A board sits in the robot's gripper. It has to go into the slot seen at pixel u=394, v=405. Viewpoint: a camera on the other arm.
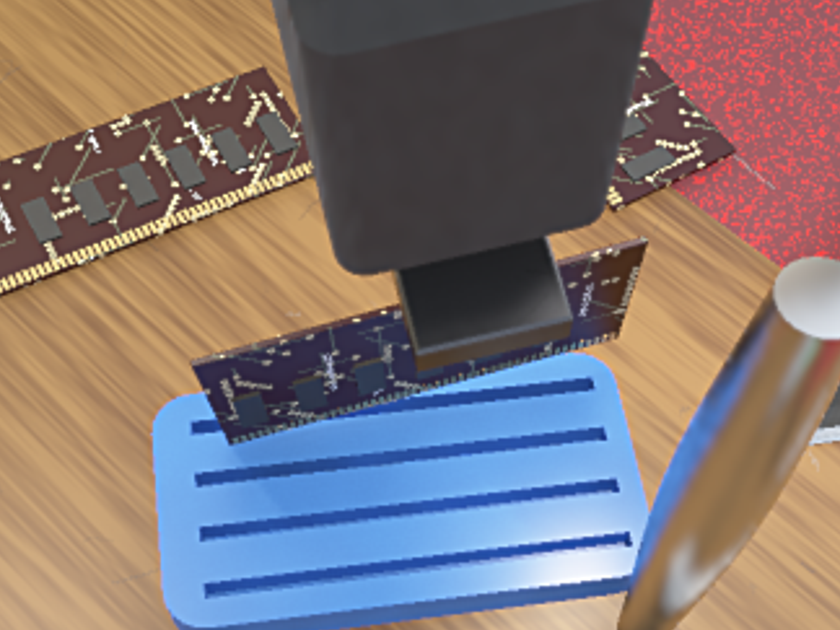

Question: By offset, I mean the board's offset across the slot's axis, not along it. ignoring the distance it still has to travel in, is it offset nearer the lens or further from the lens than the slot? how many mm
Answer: further from the lens, 1.5 mm
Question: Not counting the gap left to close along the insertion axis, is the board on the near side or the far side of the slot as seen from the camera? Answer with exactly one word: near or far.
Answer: far
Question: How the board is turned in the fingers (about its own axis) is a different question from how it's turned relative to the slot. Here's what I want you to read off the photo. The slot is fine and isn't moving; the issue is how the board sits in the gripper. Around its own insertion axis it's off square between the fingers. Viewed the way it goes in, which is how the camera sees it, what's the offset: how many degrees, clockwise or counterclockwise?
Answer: 3 degrees counterclockwise
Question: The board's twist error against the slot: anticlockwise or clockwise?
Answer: The twist error is anticlockwise.
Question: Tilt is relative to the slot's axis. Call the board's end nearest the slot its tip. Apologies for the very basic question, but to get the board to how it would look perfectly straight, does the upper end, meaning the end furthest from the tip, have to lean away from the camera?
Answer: Yes
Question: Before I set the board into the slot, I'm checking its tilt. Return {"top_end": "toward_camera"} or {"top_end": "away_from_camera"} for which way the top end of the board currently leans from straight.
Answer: {"top_end": "toward_camera"}
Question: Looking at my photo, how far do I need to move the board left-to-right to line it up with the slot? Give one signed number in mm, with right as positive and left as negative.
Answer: -7.0 mm
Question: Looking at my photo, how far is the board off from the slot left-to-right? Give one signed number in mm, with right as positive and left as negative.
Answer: +7.0 mm
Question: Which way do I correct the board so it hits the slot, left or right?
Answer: left
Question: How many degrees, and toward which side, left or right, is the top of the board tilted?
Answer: 2 degrees, left
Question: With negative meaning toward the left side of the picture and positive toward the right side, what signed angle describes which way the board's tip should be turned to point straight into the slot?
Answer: -2°
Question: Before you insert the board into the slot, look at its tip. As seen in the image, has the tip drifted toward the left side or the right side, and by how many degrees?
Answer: The right side, 2 degrees
